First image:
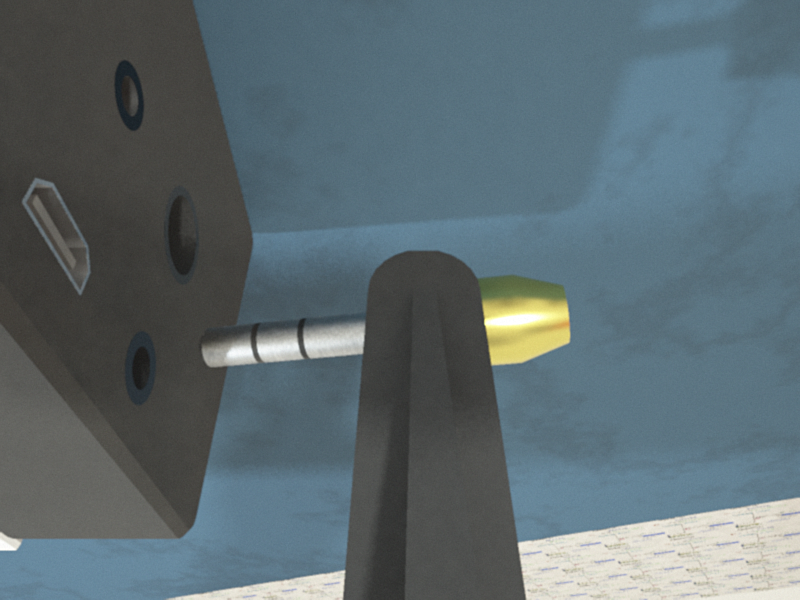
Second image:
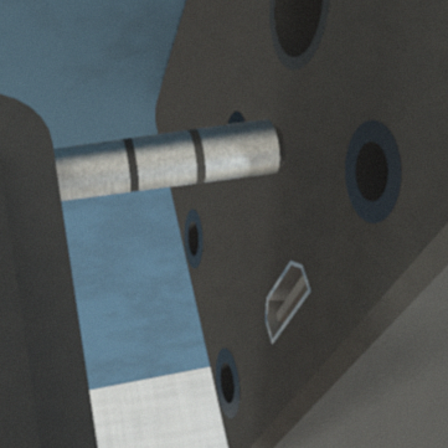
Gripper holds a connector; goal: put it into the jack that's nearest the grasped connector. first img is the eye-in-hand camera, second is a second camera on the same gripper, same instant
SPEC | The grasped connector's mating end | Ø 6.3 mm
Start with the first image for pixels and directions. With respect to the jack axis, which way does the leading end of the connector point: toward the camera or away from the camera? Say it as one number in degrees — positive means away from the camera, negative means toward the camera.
9.8
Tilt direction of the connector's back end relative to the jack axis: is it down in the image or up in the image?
up
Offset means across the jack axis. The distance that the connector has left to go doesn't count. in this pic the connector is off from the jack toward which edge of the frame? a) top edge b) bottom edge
a
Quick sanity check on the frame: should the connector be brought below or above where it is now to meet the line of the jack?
Below
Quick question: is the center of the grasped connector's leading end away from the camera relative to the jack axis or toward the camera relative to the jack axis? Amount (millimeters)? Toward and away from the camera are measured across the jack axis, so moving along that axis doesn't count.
2.2 mm away
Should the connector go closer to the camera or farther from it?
Closer
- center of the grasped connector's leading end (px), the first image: (205, 347)
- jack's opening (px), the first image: (141, 367)
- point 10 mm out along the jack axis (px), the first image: (204, 367)
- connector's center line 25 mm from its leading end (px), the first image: (356, 333)
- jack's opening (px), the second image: (371, 171)
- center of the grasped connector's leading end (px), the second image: (279, 144)
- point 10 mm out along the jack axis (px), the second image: (282, 171)
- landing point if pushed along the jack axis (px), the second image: (360, 144)
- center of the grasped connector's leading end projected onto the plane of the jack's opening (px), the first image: (147, 347)
